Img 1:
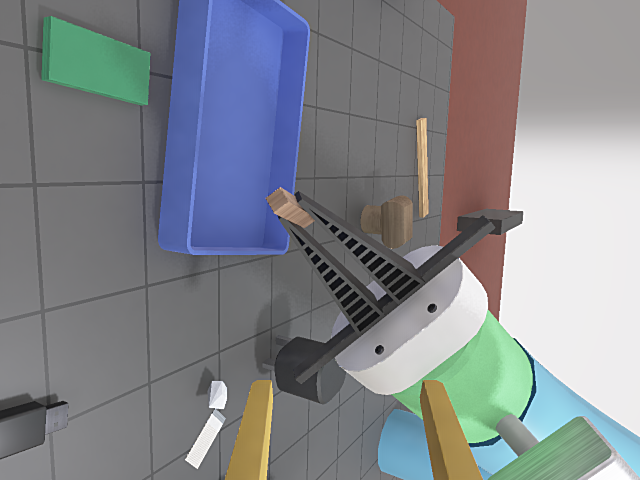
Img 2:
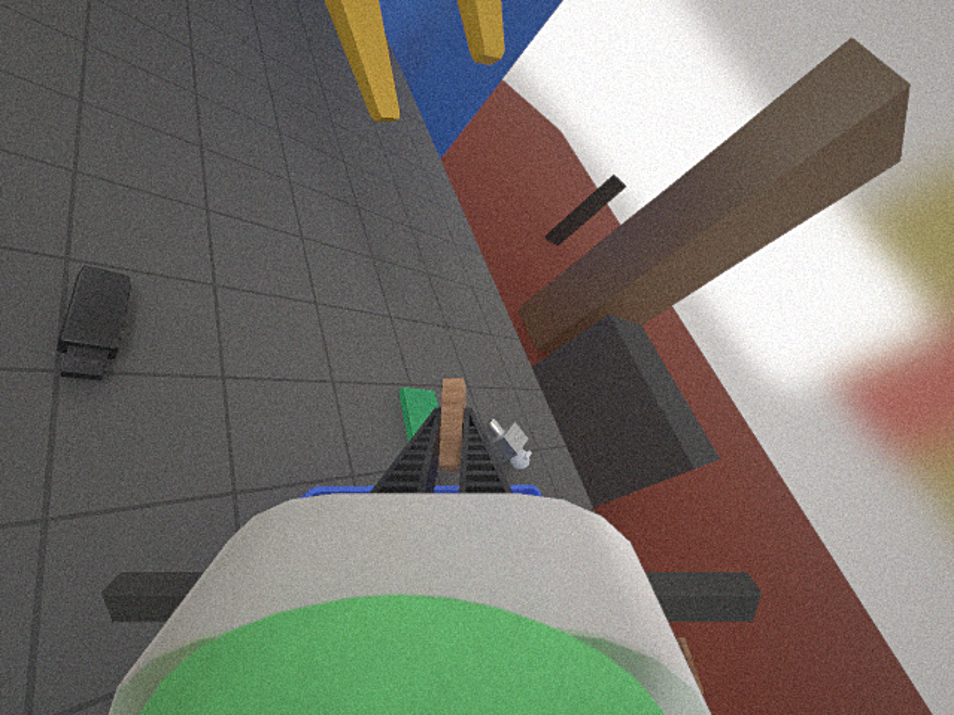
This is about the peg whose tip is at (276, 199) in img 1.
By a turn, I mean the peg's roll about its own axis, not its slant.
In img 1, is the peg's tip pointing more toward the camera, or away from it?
toward

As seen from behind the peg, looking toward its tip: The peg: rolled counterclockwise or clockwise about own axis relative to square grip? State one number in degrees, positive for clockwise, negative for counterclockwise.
-6
